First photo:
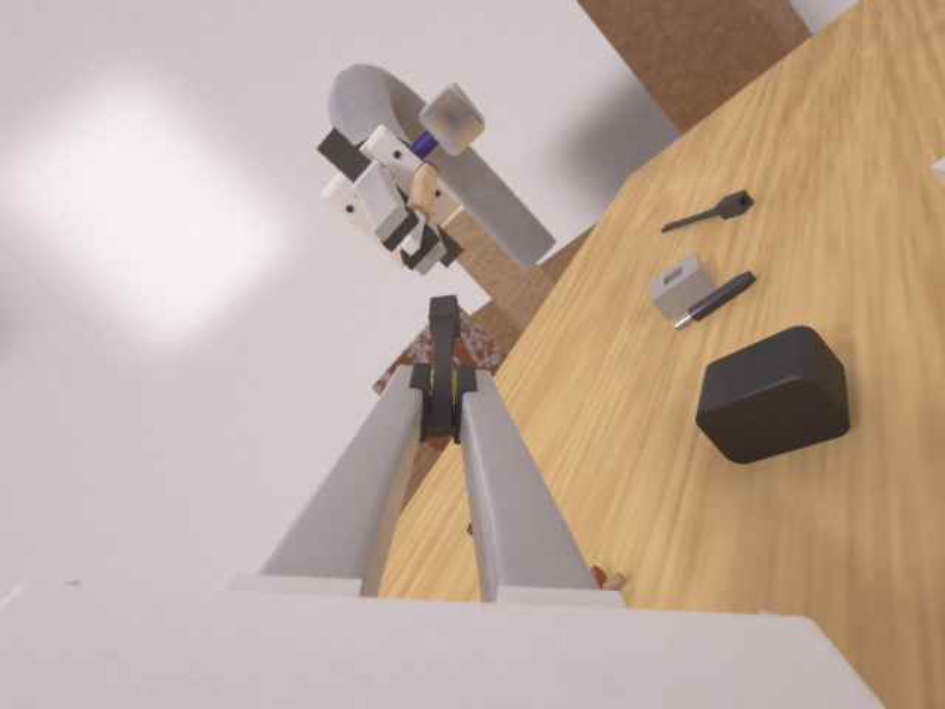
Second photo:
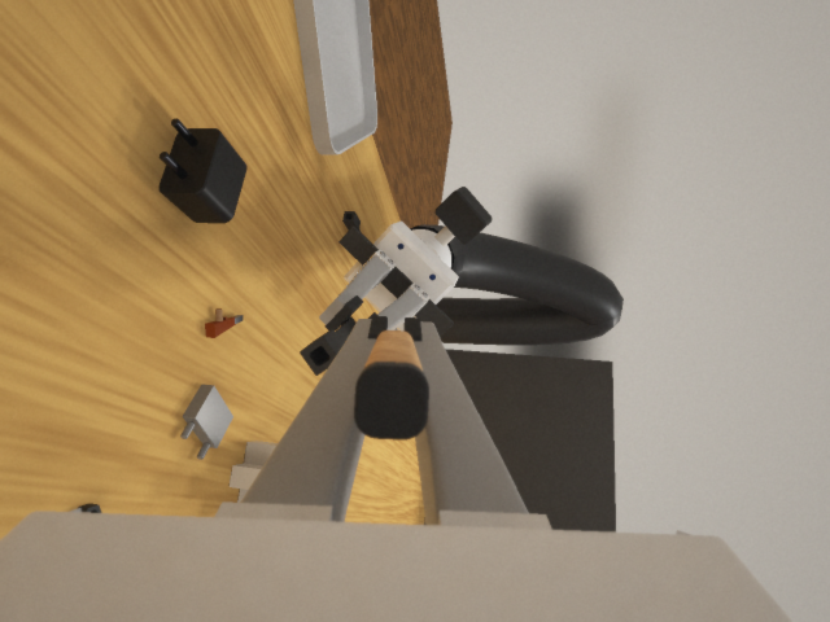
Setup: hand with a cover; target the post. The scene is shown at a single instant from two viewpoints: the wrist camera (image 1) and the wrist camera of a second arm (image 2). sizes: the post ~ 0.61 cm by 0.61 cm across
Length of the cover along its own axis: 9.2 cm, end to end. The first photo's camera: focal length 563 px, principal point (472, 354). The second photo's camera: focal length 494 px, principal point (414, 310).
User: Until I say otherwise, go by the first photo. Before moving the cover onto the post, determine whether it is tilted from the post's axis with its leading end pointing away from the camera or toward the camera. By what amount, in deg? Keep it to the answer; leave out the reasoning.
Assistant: Away, 5.4 deg

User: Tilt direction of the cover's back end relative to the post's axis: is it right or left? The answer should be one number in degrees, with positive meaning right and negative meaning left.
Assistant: 0.4

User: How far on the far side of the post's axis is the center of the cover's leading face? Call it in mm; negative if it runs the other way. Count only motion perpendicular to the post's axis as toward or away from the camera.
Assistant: 24.3

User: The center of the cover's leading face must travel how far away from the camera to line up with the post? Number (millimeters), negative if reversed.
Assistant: -24.3

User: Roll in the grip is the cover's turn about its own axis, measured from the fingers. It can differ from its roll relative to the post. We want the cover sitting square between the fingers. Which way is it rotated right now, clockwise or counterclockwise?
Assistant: Right now it's rotated counterclockwise, by 12.1°.

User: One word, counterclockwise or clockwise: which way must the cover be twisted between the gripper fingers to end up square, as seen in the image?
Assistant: clockwise
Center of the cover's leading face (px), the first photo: (445, 307)
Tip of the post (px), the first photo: (410, 247)
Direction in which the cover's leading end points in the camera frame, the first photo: [-0.03, -0.47, 0.88]
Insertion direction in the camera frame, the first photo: [0.00, -0.55, 0.84]
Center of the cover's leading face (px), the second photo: (319, 356)
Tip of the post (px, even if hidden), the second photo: (395, 337)
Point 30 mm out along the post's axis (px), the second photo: (395, 331)
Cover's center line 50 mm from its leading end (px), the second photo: (341, 335)
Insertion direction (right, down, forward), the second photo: [0.04, 0.04, -1.00]
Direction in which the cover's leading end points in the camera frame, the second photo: [-0.02, 0.11, -0.99]
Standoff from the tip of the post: 3.2 mm
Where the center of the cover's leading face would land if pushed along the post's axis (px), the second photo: (318, 357)
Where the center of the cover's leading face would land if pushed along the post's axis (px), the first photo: (445, 304)

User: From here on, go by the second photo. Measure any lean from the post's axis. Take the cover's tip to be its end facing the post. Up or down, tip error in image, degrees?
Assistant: Down 4.4°

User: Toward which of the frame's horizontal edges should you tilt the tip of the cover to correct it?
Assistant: Toward the top edge

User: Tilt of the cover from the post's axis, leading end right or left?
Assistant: Left

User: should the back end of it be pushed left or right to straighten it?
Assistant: left
